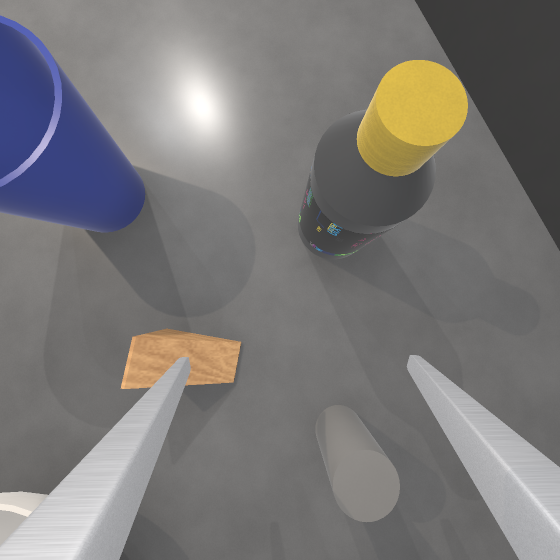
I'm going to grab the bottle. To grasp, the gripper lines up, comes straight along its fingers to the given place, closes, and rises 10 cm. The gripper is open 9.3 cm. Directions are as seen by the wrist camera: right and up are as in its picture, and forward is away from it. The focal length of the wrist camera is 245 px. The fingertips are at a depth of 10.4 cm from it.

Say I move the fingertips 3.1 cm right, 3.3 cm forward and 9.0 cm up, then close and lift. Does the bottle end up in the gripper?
Yes.

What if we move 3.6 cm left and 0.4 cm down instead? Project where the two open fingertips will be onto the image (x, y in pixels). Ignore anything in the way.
[104, 371] and [323, 369]

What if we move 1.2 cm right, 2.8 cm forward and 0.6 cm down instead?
[231, 357] and [403, 355]

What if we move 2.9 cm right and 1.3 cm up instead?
[257, 331] and [474, 330]

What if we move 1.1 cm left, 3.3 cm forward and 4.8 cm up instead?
[192, 255] and [357, 255]
